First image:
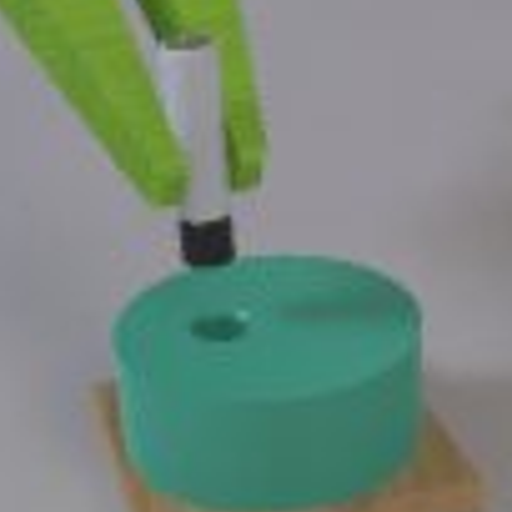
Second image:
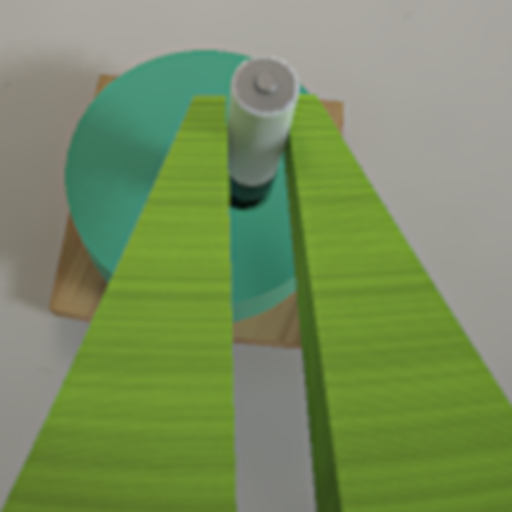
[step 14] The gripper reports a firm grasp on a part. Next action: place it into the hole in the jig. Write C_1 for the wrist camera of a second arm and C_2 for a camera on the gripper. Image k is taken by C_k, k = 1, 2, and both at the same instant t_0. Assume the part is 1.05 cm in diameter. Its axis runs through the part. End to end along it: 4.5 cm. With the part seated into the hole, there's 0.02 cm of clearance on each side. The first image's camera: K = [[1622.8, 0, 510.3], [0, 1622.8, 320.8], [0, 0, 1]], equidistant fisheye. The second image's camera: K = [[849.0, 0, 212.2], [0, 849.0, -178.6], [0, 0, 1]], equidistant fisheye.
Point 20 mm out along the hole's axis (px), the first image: [215, 232]
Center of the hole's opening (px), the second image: [242, 184]
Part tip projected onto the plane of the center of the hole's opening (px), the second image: [245, 197]
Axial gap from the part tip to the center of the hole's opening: 13.4 mm
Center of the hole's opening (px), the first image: [222, 325]
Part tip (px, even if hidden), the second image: [248, 176]
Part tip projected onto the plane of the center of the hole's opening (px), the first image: [213, 319]
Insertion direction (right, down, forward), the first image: [-0.01, 0.88, 0.47]
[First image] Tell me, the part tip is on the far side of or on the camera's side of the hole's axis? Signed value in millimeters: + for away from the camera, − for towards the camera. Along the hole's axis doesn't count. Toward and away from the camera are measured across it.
2.6
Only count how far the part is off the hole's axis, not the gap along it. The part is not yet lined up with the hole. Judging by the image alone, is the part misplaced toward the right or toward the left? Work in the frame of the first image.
Toward the left
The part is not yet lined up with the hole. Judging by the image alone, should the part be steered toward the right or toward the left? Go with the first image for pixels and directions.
Toward the right
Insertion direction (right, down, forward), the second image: [-0.01, 0.69, 0.72]
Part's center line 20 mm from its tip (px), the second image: [255, 140]
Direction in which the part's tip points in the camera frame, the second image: [-0.02, 0.68, 0.73]
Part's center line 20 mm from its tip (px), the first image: [199, 163]
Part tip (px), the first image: [208, 258]
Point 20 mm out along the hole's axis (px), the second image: [246, 151]
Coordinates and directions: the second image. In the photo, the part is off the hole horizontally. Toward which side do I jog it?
The left side
